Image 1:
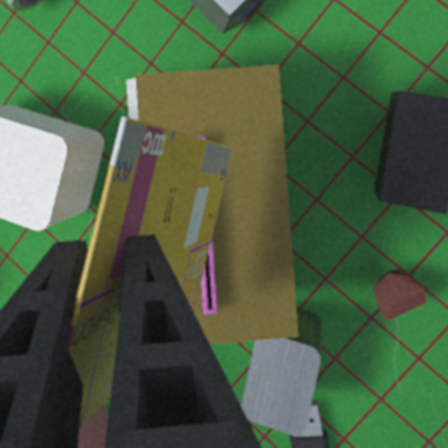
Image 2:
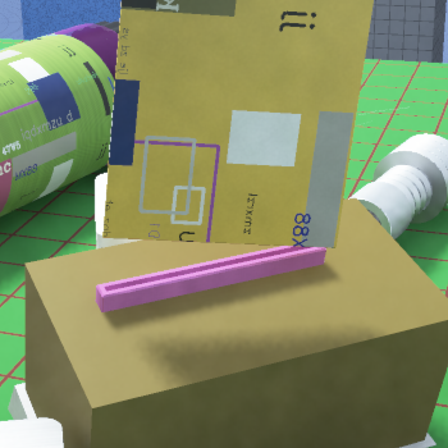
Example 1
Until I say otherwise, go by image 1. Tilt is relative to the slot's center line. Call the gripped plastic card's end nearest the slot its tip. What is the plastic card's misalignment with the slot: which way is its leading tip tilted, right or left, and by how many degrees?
Right, 16 degrees
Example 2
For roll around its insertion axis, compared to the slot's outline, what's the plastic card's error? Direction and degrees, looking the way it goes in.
Clockwise 17°
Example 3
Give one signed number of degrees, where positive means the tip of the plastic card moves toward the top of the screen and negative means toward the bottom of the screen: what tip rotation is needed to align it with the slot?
7
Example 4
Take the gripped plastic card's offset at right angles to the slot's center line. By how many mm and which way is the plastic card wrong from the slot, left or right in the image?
2 mm right
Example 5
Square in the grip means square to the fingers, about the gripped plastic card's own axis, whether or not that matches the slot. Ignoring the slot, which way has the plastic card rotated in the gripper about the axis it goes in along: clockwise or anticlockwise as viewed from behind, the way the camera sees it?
clockwise
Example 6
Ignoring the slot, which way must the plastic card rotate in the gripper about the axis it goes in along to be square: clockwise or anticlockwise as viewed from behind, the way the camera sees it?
anticlockwise
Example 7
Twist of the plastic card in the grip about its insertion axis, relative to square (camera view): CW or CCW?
CW
